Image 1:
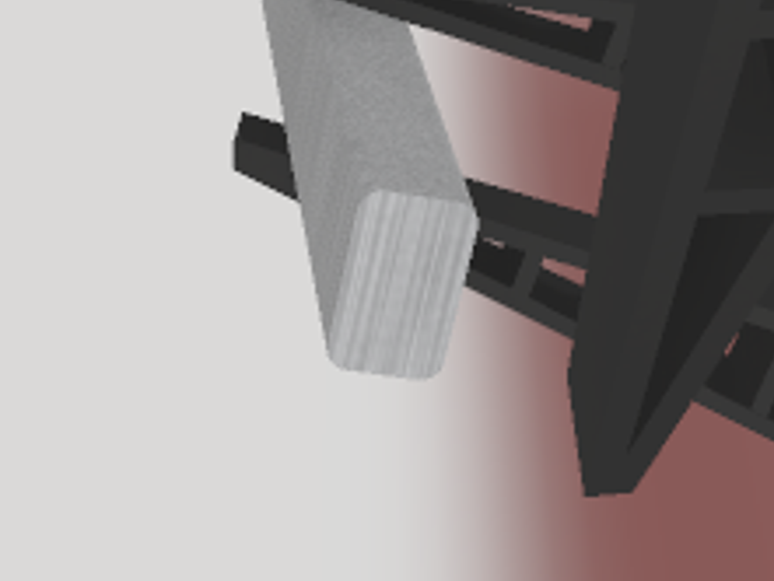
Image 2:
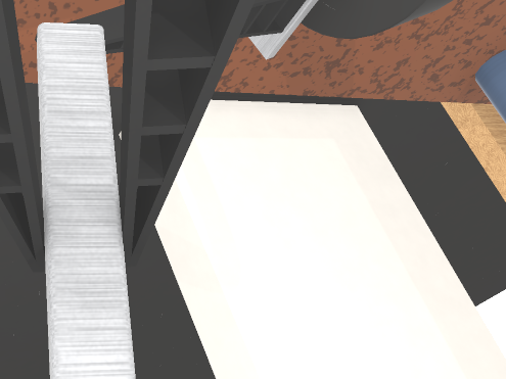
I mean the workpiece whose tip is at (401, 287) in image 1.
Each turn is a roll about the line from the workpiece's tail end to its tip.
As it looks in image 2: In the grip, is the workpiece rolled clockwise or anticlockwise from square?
Clockwise
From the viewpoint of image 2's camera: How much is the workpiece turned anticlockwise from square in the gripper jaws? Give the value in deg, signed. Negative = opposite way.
-7.1
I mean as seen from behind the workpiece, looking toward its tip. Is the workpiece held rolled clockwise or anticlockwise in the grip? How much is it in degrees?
Clockwise, 7.1°
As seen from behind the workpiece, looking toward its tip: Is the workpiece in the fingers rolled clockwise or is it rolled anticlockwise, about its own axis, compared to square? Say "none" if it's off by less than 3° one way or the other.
Clockwise
